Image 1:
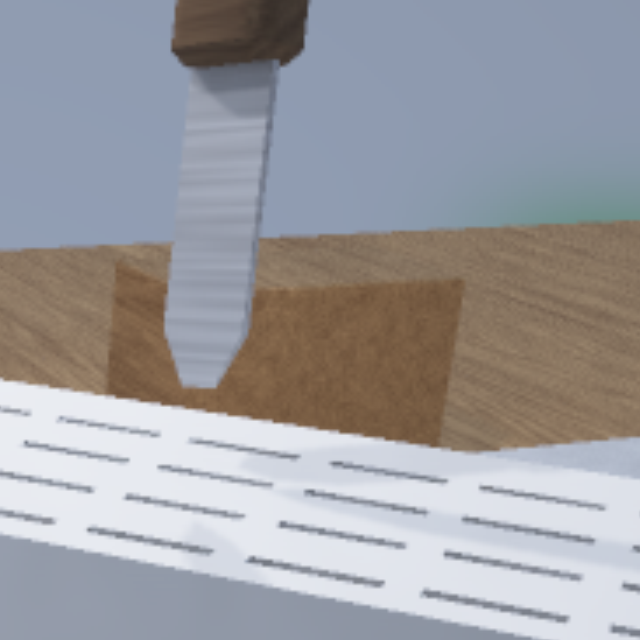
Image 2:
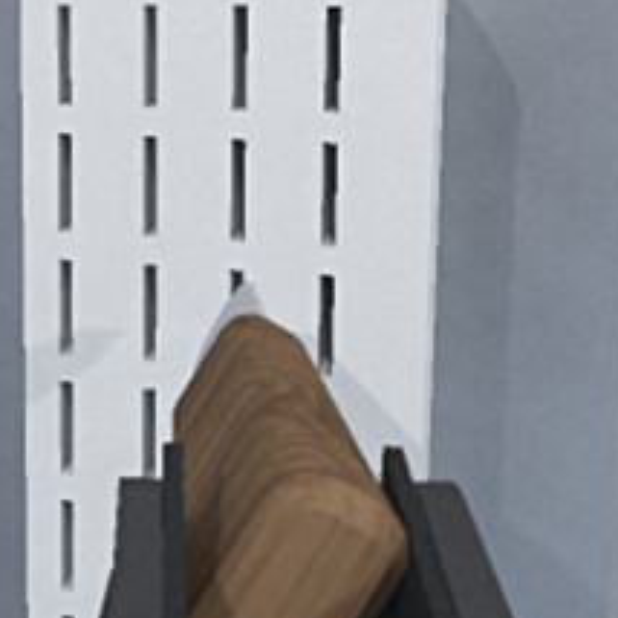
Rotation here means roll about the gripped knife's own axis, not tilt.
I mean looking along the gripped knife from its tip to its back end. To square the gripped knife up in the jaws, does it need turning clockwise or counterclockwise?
Clockwise
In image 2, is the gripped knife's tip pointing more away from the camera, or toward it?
Away
